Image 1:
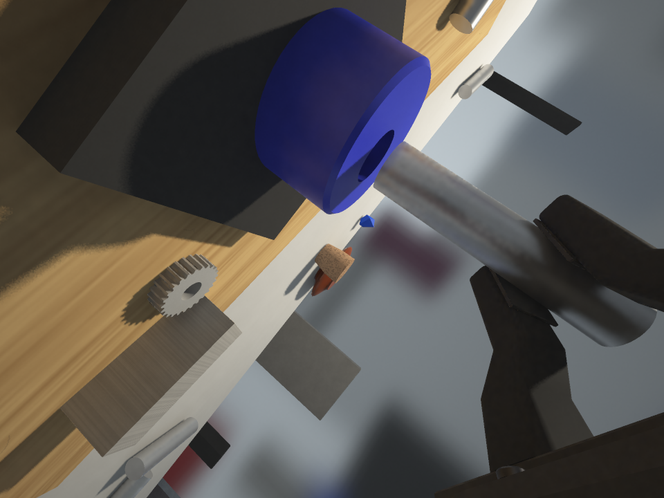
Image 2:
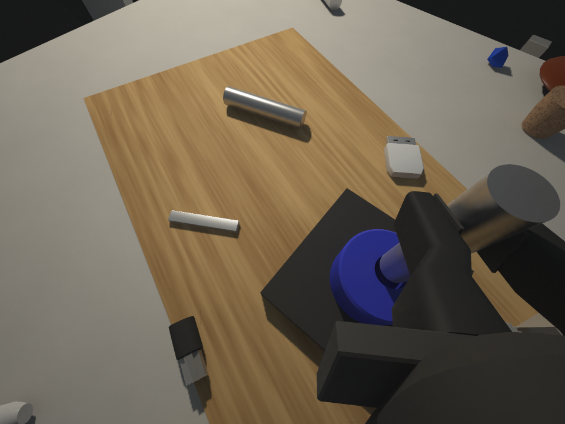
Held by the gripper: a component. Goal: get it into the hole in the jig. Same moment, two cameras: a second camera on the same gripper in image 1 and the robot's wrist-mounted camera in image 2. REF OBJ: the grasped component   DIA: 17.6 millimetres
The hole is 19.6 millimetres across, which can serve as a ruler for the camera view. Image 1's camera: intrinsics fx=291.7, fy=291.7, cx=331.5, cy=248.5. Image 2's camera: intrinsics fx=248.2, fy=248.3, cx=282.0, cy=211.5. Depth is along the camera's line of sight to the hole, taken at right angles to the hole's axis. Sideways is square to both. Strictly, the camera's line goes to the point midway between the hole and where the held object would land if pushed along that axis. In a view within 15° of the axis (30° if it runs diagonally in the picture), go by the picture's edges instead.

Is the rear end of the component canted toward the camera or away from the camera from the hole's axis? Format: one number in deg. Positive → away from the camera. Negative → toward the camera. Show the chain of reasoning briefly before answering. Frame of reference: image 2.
Leading end at [395, 266]
50 mm back along its center line: [450, 234]
If it were straight, that would be at [453, 234]
The difference has a component of 1.6 px toward the camera
At about 2.3 px/mm, that's 1.6 / 2.3 = 0.7 mm
Its rear end leans asin(0.7 / 50) = 1° that way, so its leading end points away from the camera
Answer: -1
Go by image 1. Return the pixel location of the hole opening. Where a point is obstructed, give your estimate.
[376, 157]
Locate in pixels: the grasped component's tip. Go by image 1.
[389, 165]
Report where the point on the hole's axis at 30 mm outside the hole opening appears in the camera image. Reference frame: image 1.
[452, 210]
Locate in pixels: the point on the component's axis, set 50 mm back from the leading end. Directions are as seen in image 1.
[523, 255]
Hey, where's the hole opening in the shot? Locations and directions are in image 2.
[391, 271]
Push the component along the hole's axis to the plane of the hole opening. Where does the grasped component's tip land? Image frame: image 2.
[391, 268]
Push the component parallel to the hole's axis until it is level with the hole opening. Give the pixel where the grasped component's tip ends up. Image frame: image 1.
[377, 157]
